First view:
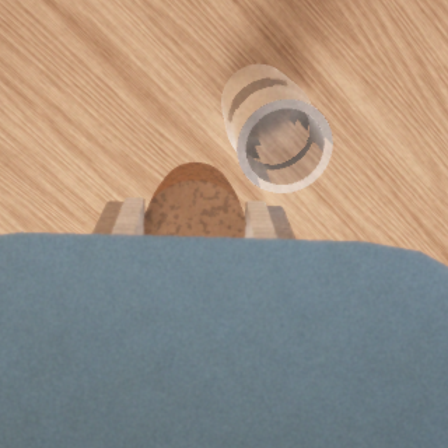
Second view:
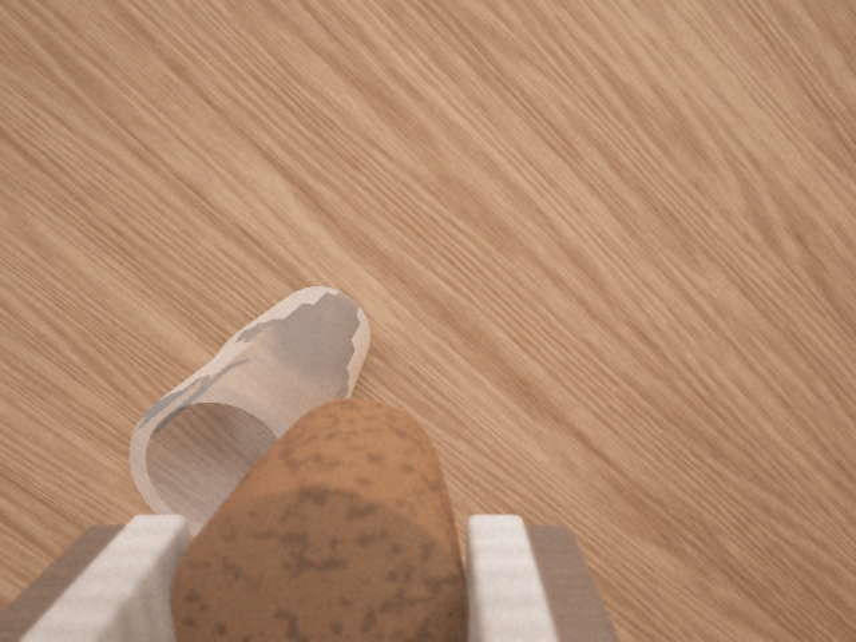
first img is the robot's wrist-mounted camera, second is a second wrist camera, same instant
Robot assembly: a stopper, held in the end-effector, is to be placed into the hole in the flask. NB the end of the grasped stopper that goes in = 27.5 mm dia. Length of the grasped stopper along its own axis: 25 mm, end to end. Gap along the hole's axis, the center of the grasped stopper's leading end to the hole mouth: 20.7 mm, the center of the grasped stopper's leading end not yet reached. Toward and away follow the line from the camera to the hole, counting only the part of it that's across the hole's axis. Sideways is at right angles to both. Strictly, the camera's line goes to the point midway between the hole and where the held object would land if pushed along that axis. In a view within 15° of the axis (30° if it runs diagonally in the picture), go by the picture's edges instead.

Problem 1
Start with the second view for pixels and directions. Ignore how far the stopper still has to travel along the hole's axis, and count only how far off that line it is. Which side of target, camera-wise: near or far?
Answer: Near.
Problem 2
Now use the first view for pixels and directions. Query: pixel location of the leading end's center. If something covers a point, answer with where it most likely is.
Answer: (195, 197)
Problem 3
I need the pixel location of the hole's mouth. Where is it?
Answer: (284, 147)
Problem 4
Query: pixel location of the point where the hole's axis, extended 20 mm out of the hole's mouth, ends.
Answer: (294, 164)
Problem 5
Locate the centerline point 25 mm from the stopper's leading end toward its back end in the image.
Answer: (194, 229)
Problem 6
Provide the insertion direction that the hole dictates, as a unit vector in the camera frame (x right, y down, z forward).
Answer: [-0.02, -0.41, 0.91]
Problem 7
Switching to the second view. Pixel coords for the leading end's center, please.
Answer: (358, 472)
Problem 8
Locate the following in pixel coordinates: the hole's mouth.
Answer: (217, 467)
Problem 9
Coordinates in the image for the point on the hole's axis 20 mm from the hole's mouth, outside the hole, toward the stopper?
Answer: (161, 538)
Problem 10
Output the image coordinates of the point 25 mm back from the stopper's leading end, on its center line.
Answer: (321, 617)
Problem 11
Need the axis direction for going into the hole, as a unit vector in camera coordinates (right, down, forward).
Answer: [0.00, -0.25, 0.97]
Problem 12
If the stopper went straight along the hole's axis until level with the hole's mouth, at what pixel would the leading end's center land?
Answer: (374, 411)
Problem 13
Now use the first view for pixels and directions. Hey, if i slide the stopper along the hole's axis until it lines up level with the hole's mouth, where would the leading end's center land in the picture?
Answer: (196, 177)
